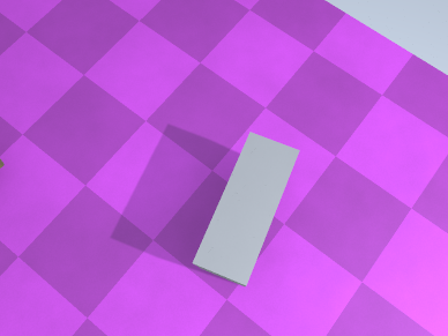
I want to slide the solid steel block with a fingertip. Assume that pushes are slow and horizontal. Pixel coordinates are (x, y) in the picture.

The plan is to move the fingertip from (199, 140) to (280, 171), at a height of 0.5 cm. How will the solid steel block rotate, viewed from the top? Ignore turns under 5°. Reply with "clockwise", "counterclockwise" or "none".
clockwise
